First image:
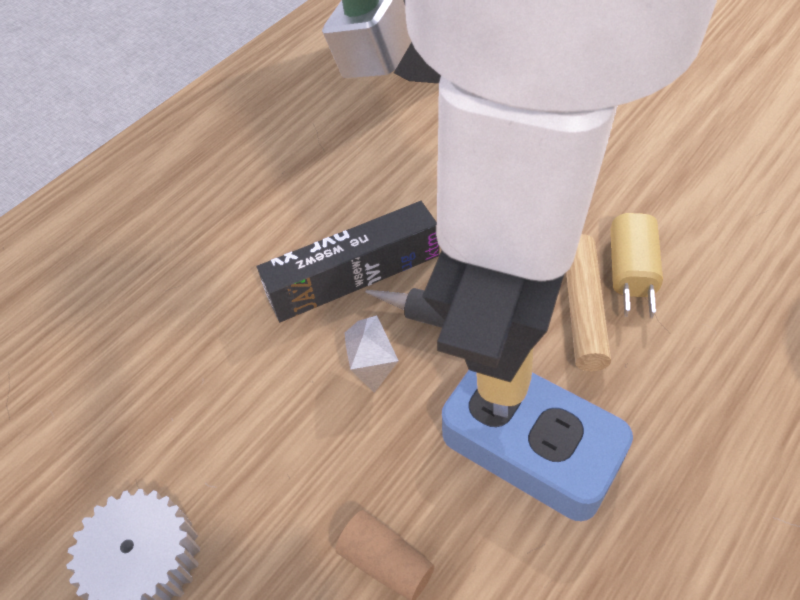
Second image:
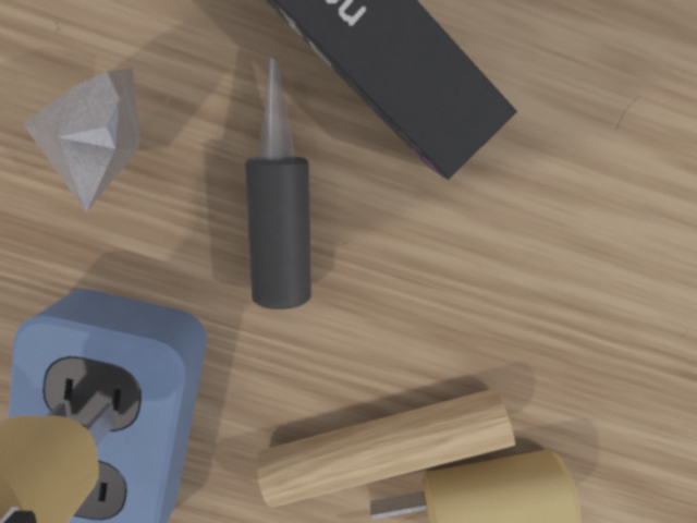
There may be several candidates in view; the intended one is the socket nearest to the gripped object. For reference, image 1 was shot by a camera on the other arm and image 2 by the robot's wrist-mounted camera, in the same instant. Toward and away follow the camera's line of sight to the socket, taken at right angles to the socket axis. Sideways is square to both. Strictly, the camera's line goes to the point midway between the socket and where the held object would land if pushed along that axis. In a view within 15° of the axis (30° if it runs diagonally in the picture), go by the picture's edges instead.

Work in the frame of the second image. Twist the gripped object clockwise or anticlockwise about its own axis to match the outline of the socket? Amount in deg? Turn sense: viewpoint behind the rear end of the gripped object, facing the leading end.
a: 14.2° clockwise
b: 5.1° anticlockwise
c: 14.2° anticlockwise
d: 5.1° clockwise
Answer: a
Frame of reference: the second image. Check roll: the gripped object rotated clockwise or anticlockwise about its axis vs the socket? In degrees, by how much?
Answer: anticlockwise, 14.2°
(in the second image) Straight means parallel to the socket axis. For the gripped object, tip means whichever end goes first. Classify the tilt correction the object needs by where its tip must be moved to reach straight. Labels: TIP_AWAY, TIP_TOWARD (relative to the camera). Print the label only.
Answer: TIP_TOWARD
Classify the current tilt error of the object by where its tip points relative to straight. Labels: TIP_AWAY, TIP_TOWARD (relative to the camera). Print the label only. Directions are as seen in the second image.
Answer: TIP_AWAY
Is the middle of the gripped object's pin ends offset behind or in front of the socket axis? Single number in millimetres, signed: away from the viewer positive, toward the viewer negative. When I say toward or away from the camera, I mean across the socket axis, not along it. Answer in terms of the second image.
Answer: 3.8
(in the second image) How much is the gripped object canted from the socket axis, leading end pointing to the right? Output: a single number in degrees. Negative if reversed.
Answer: 2.1
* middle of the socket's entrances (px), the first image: (495, 400)
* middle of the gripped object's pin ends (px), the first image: (504, 403)
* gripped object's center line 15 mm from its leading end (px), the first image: (504, 386)
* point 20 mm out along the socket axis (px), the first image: (497, 379)
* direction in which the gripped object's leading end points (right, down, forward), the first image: [0.12, 0.61, 0.79]
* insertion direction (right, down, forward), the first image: [0.06, 0.59, 0.80]
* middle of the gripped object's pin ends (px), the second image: (88, 413)
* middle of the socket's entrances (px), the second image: (92, 394)
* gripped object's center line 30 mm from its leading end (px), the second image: (16, 486)
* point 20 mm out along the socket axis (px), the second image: (50, 440)
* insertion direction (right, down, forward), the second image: [0.00, -0.28, 0.96]
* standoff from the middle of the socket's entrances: 2.0 mm
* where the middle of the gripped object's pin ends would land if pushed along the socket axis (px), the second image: (91, 409)
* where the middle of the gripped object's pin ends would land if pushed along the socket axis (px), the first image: (504, 405)
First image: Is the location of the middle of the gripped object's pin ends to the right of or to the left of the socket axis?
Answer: right
